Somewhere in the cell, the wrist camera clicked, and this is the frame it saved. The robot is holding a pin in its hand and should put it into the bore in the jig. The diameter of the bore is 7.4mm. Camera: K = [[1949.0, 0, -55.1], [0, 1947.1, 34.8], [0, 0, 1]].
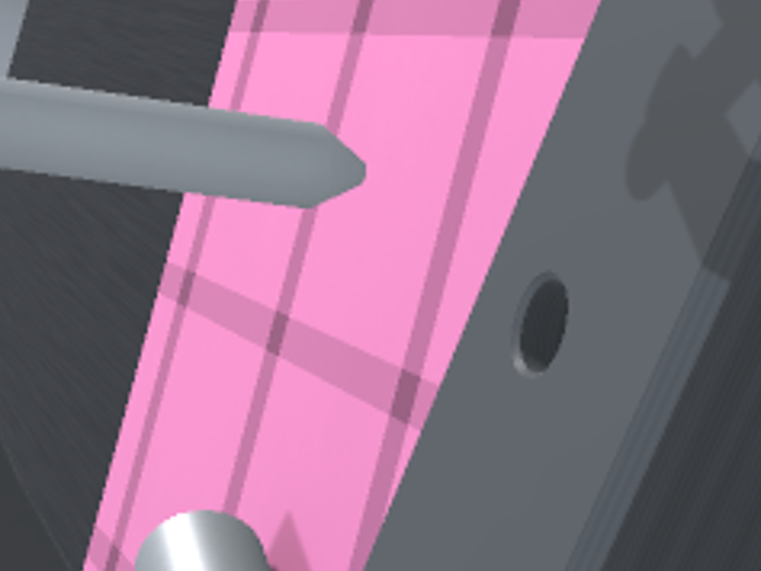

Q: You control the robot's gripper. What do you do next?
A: Tilt the pin's tail end 7 deg toward the top of the picture and 4 deg further from the camera, pivoting on its tip. Move the pin 7.4 mm toward the bottom of the picture and 7.1 mm further from the camera. Then push it straight in.
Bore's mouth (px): [538, 324]
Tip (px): [360, 172]
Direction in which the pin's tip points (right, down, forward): [0.97, 0.14, 0.21]
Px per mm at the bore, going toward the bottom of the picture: 12.9
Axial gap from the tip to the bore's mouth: 19.9 mm
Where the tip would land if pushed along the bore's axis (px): [607, 241]
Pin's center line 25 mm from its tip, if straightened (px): [35, 81]
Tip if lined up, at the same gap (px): [301, 260]
